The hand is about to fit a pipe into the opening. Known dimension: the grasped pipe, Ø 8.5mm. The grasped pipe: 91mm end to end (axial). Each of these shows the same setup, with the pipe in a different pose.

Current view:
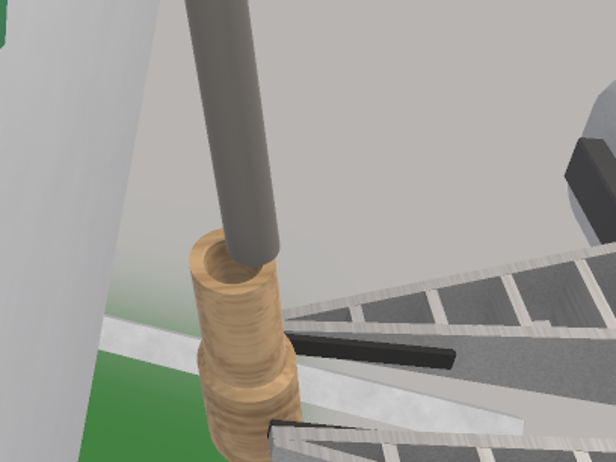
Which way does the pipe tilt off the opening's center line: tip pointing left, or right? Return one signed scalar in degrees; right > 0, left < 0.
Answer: 1

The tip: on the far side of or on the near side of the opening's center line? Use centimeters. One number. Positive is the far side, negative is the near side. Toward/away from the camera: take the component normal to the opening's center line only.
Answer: 0.23
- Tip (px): (253, 245)

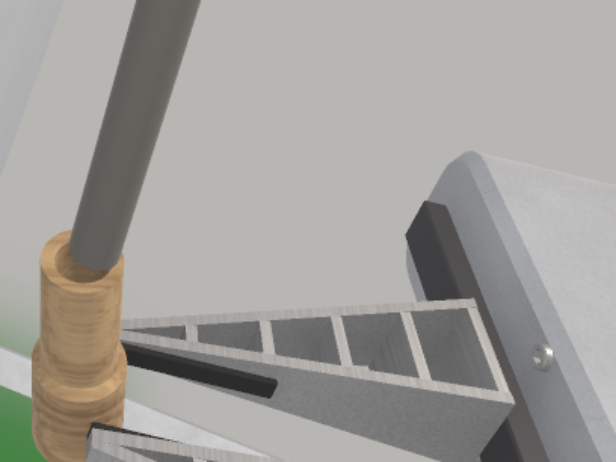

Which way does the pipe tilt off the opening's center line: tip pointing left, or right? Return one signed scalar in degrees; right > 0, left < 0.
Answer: -10

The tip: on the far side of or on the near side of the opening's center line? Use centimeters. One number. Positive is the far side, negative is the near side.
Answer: -0.02
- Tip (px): (94, 249)

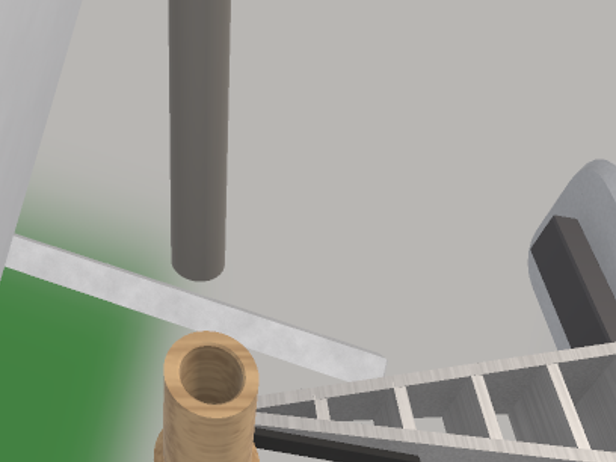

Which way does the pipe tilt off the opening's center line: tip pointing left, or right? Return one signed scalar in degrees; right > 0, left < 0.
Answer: 1

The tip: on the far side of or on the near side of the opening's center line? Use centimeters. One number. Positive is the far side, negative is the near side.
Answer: 1.79
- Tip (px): (197, 261)

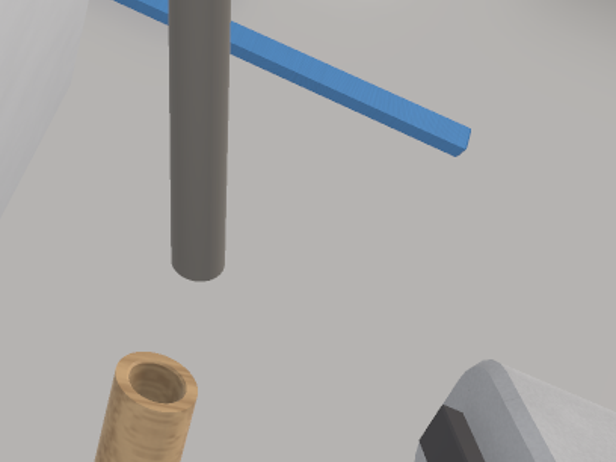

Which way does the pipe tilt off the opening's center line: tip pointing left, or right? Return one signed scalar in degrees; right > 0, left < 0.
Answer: 10

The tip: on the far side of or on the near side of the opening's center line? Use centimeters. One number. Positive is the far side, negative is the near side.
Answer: 0.32
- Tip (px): (197, 261)

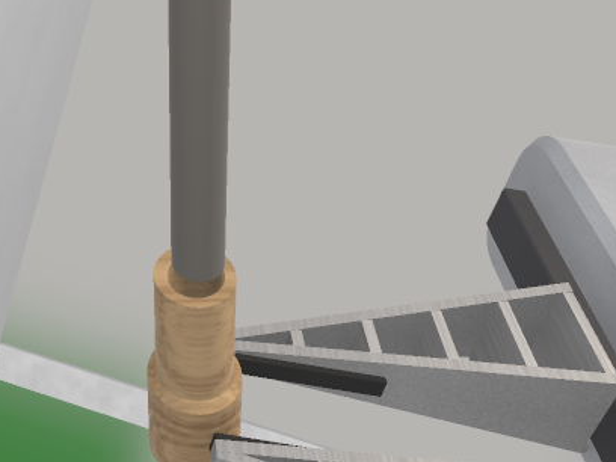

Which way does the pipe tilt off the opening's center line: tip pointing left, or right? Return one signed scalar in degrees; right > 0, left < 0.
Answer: 0

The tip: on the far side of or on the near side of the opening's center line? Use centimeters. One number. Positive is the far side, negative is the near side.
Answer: -0.36
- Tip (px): (197, 261)

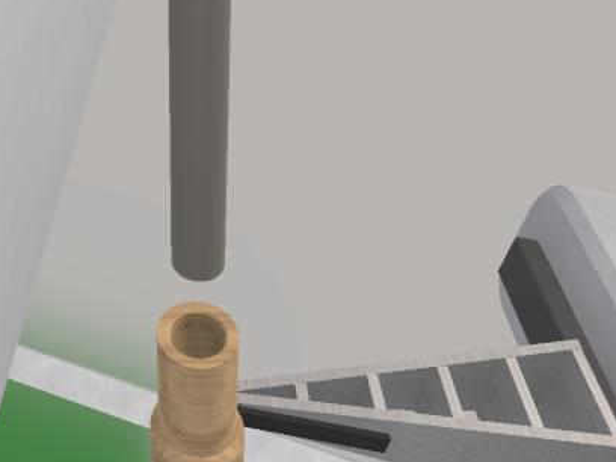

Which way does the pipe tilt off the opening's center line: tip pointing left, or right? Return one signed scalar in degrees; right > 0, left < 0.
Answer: 0

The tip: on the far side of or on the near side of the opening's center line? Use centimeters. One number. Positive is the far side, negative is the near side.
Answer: 0.00
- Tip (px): (197, 261)

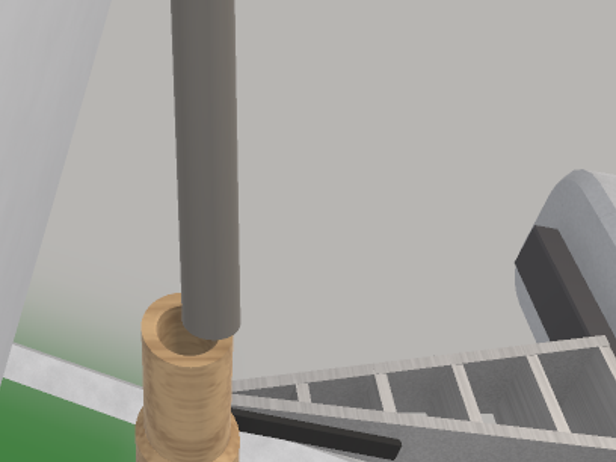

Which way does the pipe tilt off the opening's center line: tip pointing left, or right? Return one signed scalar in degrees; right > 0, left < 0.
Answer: 2

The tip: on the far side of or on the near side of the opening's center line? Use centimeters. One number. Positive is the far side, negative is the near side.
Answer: -0.07
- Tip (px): (211, 320)
